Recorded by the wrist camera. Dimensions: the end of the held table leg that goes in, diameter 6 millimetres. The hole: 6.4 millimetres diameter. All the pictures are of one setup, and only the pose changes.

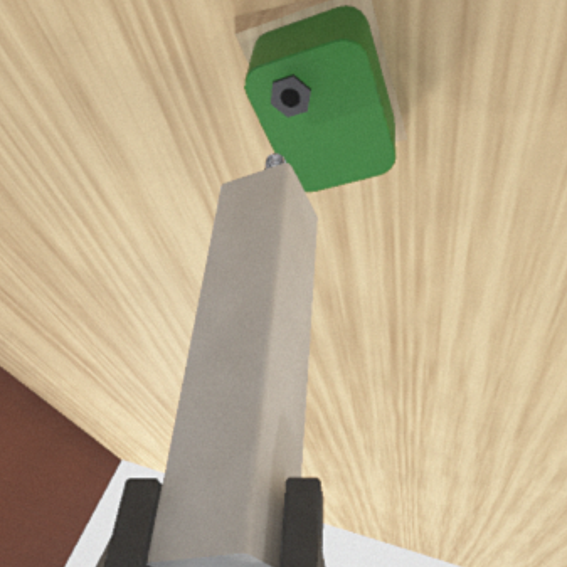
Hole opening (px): (290, 97)
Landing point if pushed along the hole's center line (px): (285, 108)

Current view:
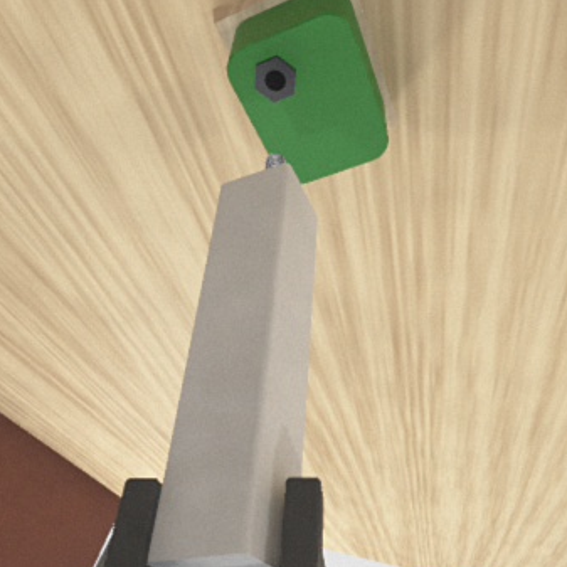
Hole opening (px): (275, 80)
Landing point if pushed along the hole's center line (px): (280, 117)

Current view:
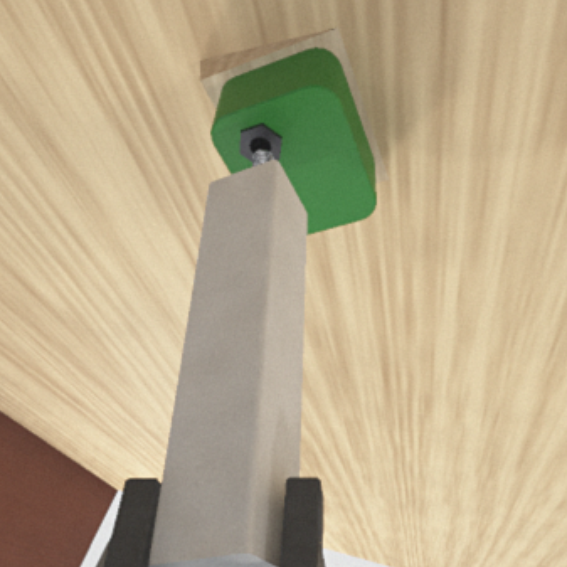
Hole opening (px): (260, 146)
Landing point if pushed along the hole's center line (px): (264, 148)

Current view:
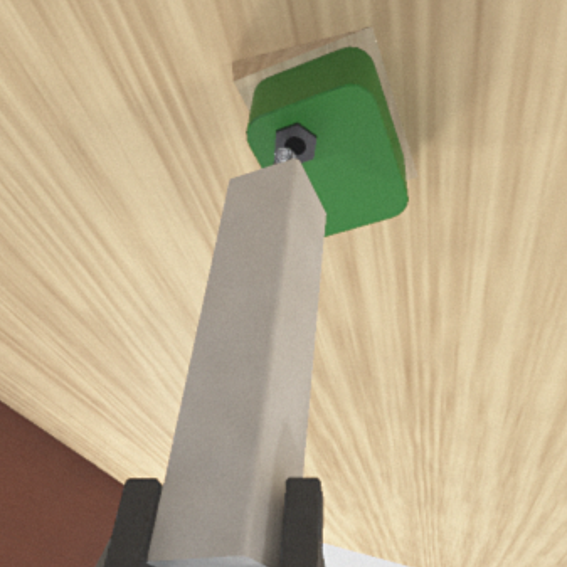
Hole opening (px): (295, 146)
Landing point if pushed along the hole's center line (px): (286, 142)

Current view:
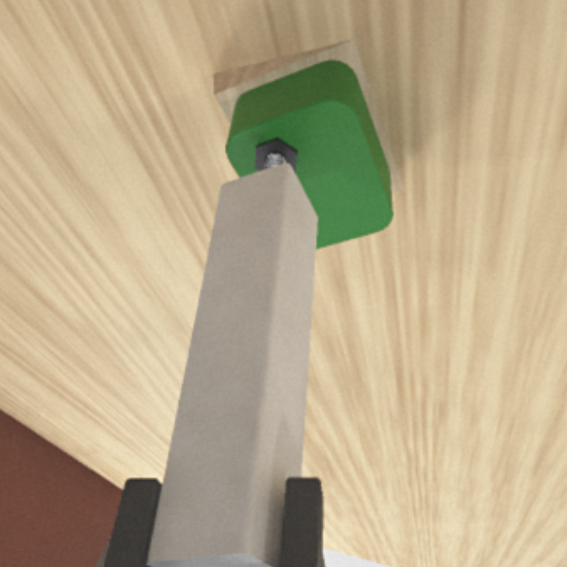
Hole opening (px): (275, 161)
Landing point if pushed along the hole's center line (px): (275, 161)

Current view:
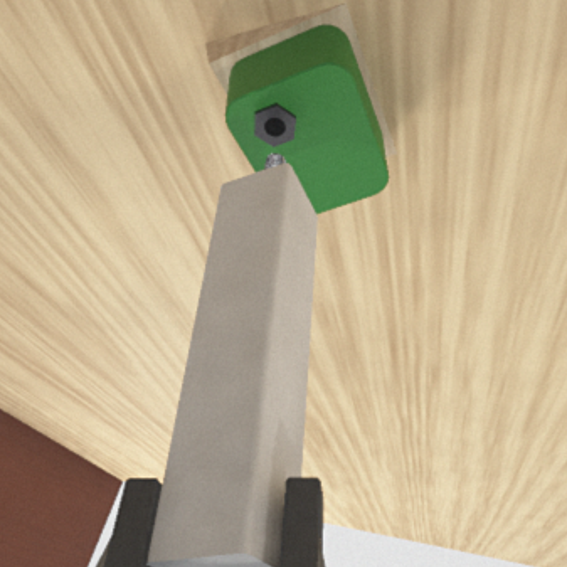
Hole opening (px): (275, 127)
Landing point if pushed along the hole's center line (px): (276, 137)

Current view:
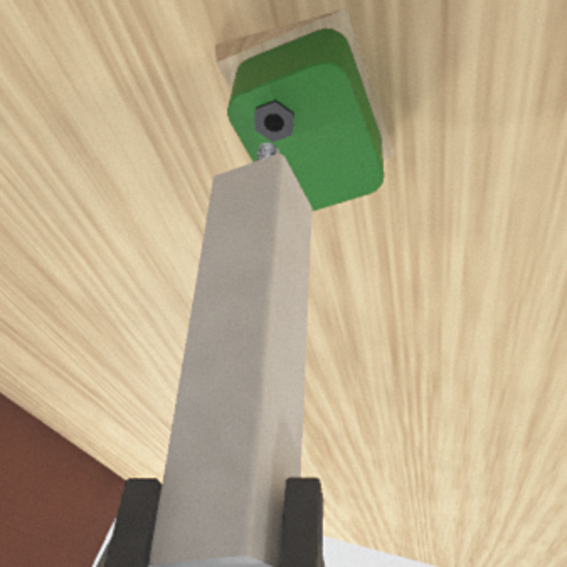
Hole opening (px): (274, 122)
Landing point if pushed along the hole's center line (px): (273, 112)

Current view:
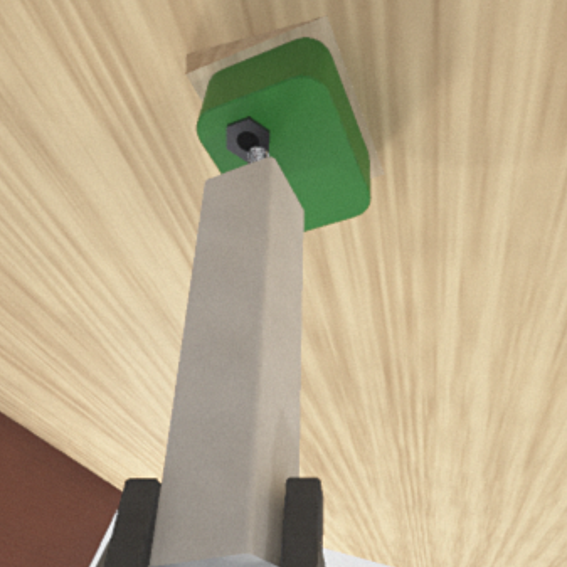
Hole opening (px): (247, 141)
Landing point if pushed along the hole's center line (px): (259, 153)
